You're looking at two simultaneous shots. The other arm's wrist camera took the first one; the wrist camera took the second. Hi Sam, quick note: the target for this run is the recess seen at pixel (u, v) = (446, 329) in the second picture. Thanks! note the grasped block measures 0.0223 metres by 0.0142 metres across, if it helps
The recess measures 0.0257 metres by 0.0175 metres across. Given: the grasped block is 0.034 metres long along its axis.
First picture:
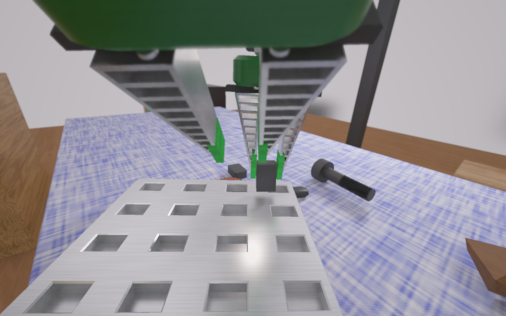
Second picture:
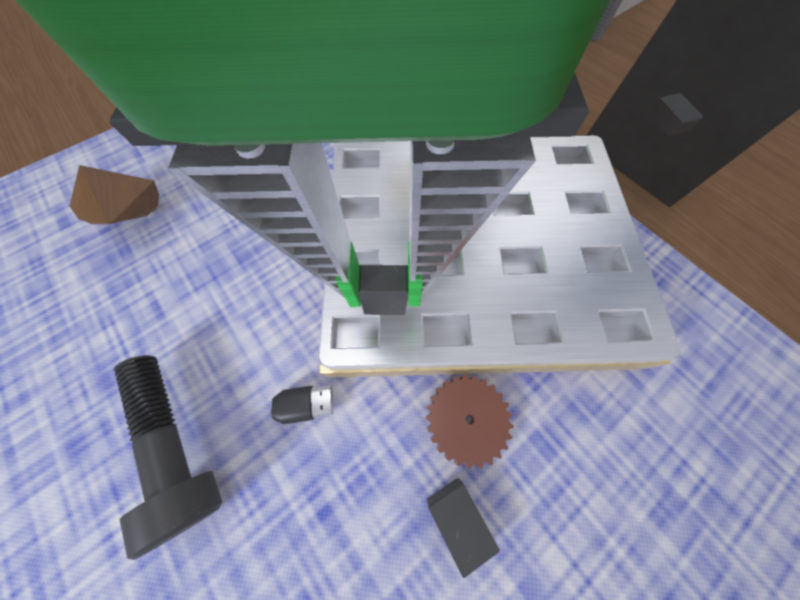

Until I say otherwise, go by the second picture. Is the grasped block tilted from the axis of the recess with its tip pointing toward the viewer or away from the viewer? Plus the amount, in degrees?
1° away
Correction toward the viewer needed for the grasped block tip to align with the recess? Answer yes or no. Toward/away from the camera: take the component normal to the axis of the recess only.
yes
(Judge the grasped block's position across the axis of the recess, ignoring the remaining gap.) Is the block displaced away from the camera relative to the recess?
Yes
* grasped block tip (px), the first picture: (265, 189)
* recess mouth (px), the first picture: (236, 187)
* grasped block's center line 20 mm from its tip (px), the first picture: (265, 173)
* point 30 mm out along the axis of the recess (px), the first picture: (236, 166)
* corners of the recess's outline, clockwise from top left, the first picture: (226, 184), (246, 184), (246, 191), (225, 191)
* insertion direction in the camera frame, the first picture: [-0.04, 0.92, 0.39]
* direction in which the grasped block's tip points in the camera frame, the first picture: [0.00, 0.93, 0.37]
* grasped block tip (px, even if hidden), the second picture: (384, 303)
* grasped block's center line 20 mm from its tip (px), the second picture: (384, 289)
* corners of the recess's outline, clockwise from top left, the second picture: (423, 315), (467, 314), (470, 344), (424, 345)
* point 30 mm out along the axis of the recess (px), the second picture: (455, 312)
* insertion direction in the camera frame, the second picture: [0.00, 0.36, 0.93]
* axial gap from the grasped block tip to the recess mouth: 7.7 mm
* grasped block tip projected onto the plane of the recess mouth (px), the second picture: (385, 307)
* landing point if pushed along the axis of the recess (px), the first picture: (265, 194)
